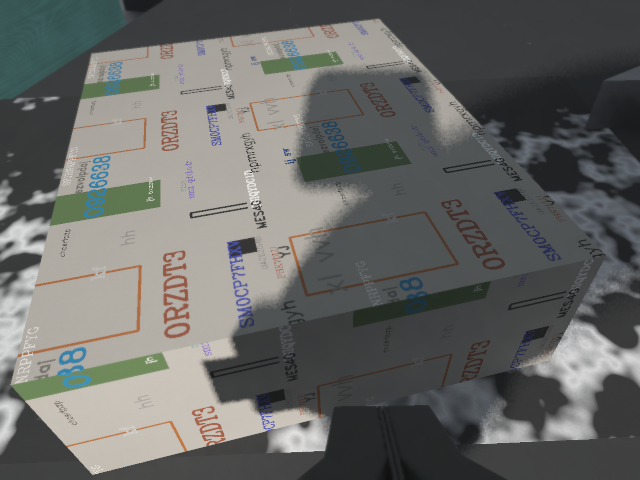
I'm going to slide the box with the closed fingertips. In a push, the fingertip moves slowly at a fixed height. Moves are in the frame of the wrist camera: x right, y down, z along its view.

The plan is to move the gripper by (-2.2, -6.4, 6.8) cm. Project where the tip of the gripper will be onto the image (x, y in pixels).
(294, 182)

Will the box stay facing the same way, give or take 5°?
Yes.

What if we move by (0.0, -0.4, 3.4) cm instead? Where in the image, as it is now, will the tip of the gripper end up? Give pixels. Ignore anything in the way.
(366, 384)
